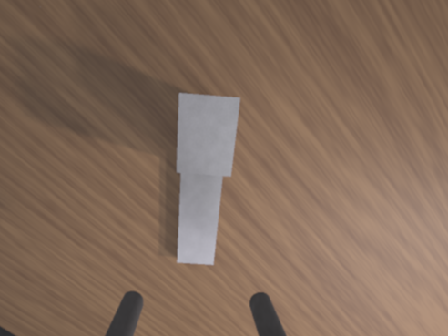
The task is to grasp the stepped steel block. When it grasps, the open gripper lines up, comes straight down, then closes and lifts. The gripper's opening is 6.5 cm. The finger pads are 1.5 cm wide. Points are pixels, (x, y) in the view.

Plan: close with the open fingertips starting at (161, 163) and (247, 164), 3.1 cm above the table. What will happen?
It's held firmly, and lifts cleanly.
